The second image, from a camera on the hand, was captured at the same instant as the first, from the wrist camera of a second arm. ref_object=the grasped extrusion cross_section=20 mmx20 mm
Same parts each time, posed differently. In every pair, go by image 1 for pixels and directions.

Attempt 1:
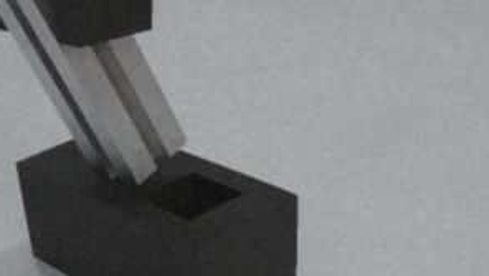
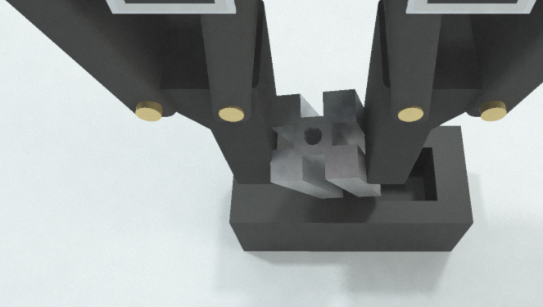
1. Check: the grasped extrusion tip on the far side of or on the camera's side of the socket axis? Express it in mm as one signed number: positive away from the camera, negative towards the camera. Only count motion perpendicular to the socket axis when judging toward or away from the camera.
14.9

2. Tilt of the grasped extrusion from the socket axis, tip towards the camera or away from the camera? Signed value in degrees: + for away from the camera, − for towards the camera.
3

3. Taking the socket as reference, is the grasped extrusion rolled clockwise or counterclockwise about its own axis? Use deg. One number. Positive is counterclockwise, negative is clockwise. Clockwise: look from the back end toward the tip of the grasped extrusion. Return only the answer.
0

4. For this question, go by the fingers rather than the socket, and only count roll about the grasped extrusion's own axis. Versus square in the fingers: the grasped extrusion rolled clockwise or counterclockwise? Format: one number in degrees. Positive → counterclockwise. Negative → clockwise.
2

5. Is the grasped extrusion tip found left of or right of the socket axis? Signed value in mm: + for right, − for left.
-12.6
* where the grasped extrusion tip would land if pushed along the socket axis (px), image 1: (143, 175)
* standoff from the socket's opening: 5.1 mm

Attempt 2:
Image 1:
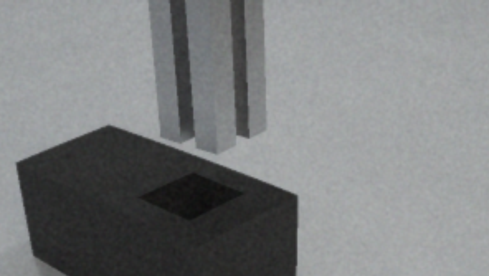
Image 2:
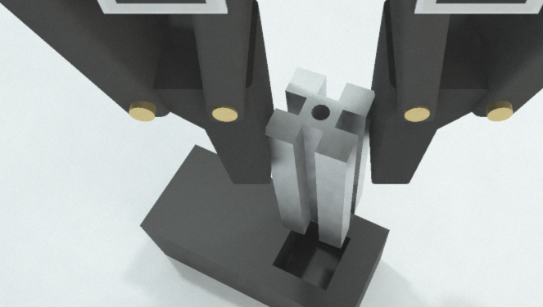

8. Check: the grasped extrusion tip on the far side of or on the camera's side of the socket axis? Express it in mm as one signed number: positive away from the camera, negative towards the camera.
7.2

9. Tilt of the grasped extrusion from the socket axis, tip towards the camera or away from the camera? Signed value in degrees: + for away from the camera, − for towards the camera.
0

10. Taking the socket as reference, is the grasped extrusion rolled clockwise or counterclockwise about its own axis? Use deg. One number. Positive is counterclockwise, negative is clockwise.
4

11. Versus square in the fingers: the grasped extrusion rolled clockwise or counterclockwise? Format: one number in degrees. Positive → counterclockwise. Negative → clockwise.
-22

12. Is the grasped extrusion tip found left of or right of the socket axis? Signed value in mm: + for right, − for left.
7.0
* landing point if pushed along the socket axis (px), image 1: (216, 182)
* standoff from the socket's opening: 14.6 mm

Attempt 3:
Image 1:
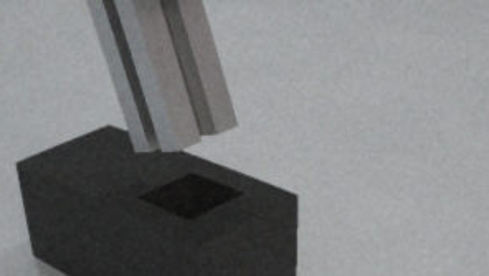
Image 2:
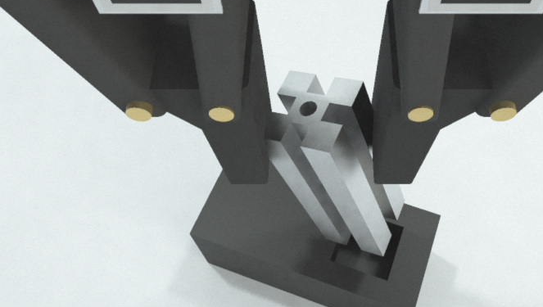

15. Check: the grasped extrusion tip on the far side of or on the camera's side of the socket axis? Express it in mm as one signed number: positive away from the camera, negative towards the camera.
3.3

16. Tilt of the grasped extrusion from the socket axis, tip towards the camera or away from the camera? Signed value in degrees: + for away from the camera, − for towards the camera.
-12

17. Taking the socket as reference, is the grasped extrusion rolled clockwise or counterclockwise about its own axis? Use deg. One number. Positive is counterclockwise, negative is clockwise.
-4

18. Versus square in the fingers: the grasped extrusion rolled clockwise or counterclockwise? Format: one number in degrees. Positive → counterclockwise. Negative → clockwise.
-24

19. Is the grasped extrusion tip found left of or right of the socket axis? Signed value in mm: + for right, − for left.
-0.3
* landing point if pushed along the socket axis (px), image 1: (189, 189)
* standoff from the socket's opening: 15.1 mm
